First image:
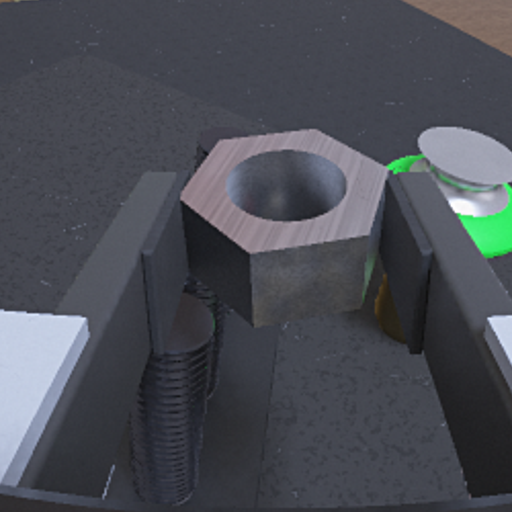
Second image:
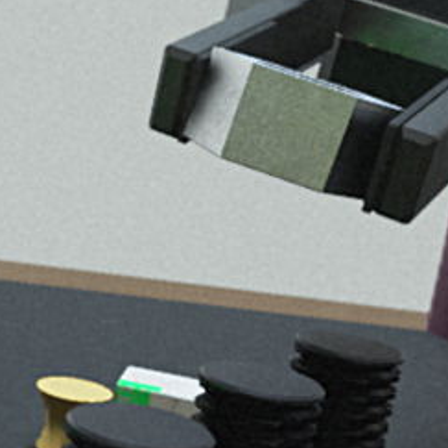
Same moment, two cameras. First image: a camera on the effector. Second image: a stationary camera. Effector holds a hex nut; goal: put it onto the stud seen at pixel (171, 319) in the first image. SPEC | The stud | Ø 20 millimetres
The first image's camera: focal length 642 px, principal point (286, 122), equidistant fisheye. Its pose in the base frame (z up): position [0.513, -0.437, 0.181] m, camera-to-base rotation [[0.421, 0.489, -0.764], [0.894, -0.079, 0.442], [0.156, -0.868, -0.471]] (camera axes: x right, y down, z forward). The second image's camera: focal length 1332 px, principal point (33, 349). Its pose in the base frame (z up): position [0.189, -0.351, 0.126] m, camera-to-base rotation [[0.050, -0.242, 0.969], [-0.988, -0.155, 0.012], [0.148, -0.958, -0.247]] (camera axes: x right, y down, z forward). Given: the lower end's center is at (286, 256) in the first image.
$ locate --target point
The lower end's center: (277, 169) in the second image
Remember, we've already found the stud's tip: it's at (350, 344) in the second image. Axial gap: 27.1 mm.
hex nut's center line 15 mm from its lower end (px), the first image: (286, 192)
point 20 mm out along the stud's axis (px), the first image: (175, 250)
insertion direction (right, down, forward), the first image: [-0.16, 0.87, 0.47]
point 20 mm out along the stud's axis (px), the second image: (373, 233)
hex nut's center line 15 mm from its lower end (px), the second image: (306, 89)
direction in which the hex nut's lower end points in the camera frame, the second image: [-0.30, 0.91, 0.27]
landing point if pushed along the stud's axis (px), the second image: (249, 312)
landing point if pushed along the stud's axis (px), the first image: (266, 351)
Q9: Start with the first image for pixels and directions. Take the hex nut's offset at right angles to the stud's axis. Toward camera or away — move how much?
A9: 5.6 mm away from the camera.
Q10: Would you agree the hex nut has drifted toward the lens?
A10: Yes
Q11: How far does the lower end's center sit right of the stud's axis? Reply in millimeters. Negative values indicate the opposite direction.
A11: 21.2
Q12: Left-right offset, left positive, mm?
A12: -21.2 mm
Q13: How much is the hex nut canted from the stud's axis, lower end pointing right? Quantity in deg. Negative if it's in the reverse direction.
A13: 9
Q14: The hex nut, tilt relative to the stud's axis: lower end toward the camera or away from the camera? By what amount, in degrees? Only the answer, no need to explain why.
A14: away, 3 degrees
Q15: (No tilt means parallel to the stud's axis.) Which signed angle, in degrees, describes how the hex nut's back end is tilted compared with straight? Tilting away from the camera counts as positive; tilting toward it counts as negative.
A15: -3°
